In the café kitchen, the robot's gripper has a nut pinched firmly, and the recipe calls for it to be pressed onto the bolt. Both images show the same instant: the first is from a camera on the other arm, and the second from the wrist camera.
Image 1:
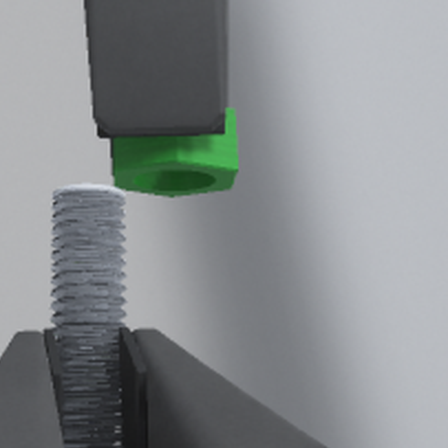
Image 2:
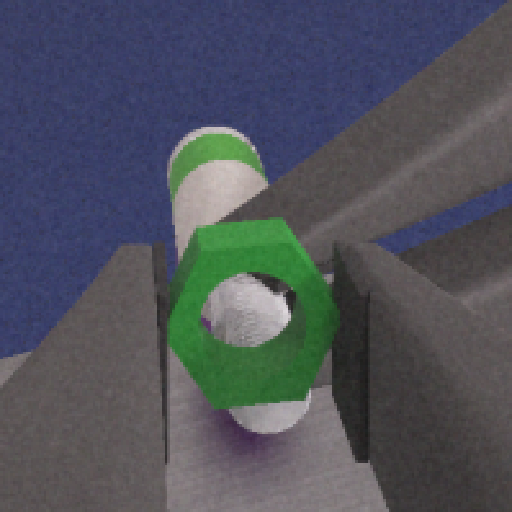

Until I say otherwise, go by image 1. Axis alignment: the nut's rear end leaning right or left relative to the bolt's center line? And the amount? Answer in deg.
0°

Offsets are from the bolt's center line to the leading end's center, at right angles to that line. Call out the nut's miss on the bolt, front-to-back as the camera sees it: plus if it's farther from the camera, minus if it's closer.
+1.9 mm

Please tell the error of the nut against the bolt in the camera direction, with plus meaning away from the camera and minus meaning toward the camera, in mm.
+1.9 mm

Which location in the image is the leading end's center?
(174, 180)

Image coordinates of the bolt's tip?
(88, 192)

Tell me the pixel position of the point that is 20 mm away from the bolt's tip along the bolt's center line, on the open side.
(88, 52)

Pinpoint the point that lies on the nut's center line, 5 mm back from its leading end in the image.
(173, 144)

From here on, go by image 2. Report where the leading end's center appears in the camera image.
(245, 295)

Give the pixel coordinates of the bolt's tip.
(268, 390)

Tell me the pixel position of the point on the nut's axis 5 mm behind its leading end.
(249, 313)

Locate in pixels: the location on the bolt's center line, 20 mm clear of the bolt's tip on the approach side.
(290, 482)

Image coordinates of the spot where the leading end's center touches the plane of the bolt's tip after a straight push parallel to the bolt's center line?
(243, 288)

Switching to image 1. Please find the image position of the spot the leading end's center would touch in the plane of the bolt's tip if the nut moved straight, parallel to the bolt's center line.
(174, 196)
